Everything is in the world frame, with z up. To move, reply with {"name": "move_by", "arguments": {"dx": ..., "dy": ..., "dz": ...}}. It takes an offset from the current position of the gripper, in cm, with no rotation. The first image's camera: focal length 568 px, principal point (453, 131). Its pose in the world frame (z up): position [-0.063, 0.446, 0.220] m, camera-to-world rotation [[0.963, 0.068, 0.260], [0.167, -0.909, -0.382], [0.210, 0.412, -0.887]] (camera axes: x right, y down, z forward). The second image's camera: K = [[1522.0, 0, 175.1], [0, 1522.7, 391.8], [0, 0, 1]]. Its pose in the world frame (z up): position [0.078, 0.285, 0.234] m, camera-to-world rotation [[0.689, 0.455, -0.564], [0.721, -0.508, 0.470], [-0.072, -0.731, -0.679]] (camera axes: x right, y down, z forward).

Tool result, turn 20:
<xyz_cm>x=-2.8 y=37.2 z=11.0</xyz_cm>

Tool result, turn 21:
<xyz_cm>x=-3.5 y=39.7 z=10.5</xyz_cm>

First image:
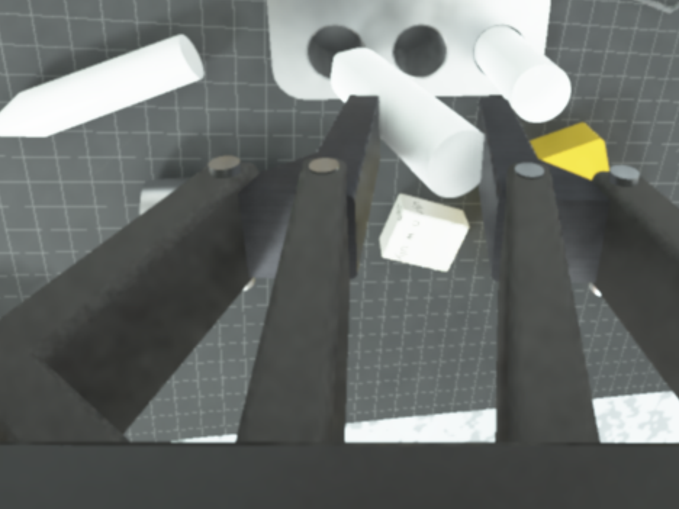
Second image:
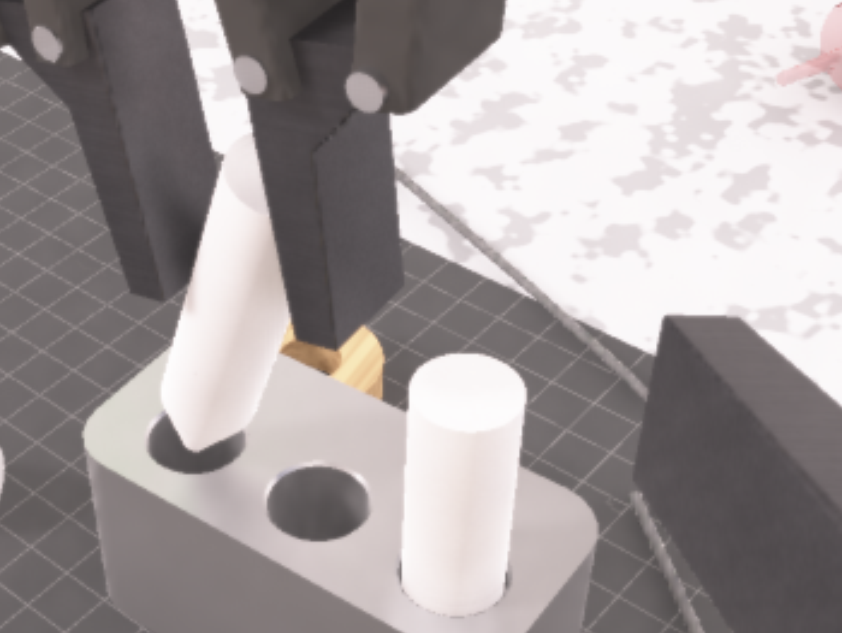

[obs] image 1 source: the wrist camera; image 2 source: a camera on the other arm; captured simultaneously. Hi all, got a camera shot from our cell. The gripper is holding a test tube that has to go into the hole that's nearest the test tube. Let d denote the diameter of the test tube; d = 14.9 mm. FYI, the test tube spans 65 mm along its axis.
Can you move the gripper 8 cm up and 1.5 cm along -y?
{"name": "move_by", "arguments": {"dx": 0.0, "dy": -1.5, "dz": 8.0}}
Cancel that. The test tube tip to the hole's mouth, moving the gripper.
{"name": "move_by", "arguments": {"dx": -0.1, "dy": 0.1, "dz": -0.1}}
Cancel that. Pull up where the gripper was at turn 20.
x=-2.8 y=37.2 z=11.0
